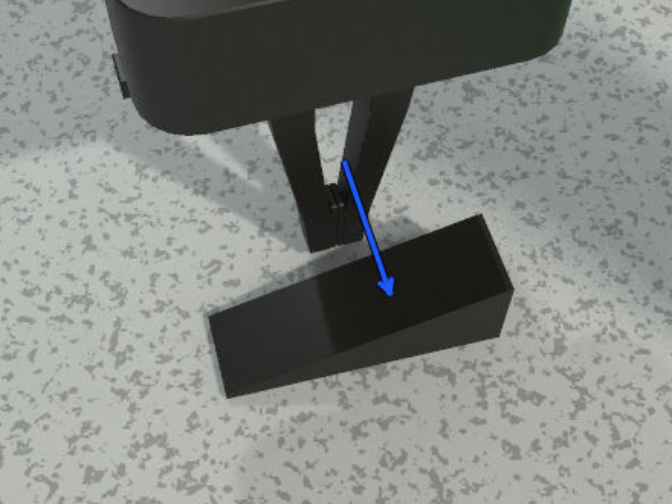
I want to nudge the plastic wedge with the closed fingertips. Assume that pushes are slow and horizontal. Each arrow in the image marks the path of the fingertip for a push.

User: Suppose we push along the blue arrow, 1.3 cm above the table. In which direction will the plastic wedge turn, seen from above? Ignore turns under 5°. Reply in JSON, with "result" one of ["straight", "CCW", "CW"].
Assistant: {"result": "straight"}
